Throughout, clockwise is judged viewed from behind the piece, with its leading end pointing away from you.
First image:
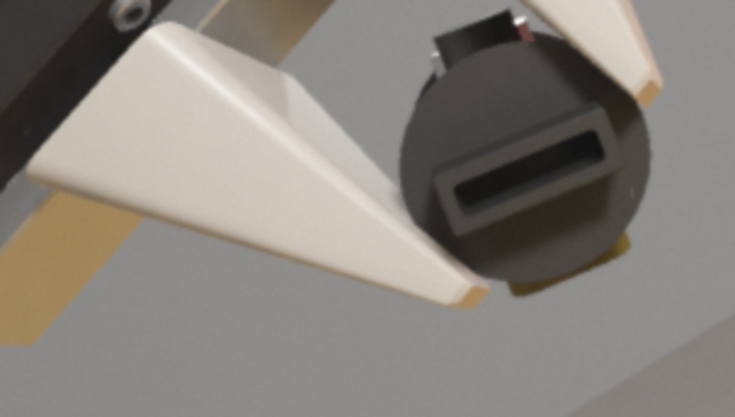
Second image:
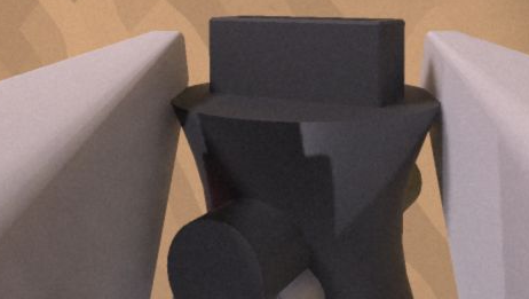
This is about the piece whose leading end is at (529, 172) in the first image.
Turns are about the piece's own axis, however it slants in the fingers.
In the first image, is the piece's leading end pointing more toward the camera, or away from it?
toward
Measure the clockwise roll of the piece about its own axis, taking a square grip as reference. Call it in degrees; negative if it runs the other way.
-27
